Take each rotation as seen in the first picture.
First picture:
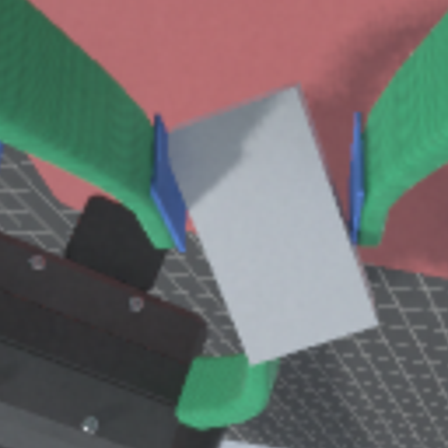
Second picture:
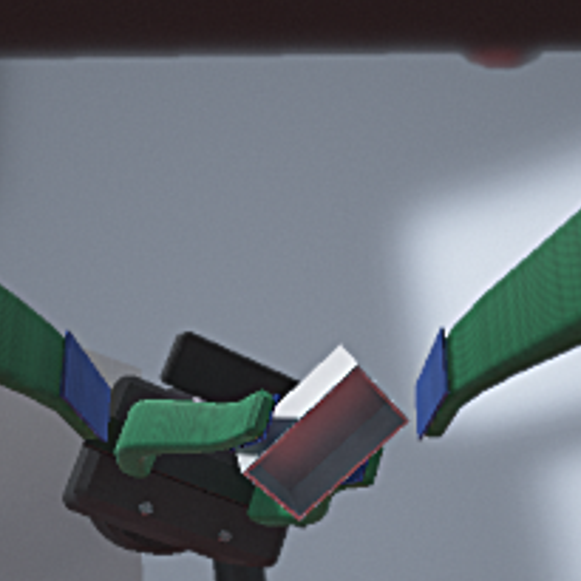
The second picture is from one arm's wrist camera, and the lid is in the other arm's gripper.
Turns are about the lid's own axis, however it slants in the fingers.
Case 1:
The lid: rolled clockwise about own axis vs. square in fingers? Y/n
No
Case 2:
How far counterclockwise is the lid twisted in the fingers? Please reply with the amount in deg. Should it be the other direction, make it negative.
19.1
